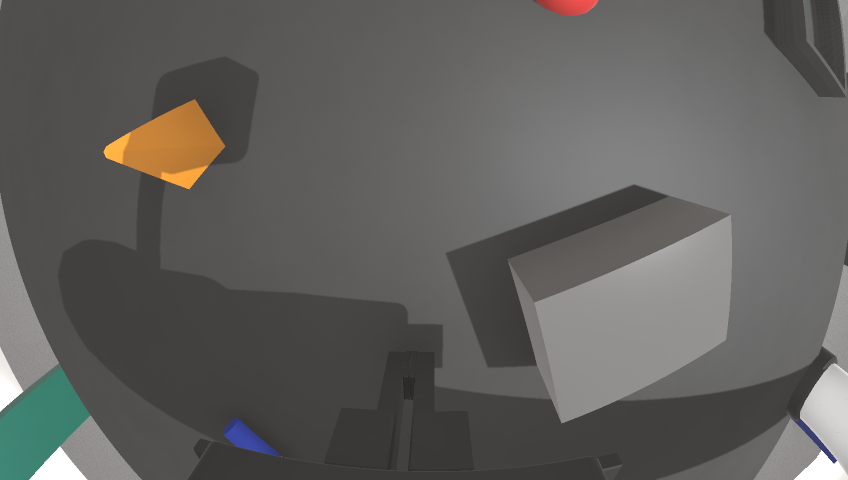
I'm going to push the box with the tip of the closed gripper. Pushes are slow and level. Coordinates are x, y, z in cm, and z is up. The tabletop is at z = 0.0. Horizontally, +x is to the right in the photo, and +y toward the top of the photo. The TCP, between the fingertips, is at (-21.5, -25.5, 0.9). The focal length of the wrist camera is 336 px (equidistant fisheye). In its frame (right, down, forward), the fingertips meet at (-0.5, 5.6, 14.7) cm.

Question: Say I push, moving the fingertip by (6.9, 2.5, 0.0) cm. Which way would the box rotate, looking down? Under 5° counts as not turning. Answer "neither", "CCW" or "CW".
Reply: neither
